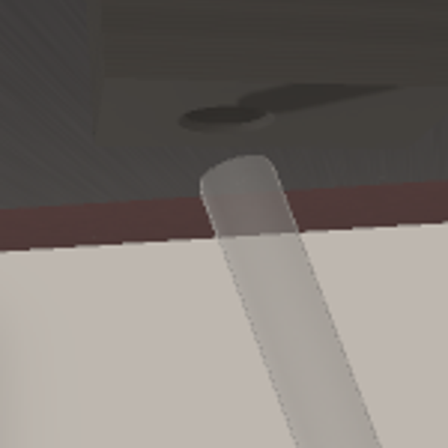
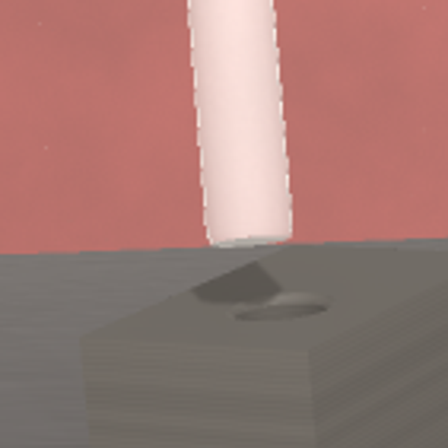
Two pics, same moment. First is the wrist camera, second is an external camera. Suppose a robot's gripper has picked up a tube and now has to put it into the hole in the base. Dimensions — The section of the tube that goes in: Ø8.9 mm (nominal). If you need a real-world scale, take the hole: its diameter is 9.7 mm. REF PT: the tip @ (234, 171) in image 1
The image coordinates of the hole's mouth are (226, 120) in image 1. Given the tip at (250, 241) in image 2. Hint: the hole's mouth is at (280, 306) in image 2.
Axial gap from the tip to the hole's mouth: 7 mm
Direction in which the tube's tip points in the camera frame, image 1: [-0.36, -0.93, 0.10]
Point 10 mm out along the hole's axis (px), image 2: (272, 211)
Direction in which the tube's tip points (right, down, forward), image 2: [0.11, 0.98, -0.19]
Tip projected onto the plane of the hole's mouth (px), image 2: (256, 305)
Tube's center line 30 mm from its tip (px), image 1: (326, 415)

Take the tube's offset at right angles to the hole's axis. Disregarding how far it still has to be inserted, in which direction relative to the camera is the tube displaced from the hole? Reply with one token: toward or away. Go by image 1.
toward
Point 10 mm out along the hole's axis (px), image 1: (231, 205)

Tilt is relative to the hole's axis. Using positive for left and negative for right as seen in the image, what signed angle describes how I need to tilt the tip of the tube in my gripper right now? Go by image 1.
-17°

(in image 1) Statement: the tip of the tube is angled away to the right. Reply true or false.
false

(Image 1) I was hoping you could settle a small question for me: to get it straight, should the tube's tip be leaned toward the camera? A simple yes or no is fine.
Yes

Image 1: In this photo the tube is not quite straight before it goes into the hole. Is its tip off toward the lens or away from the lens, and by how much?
Away from the lens, 7°
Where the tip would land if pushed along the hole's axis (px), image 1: (230, 113)
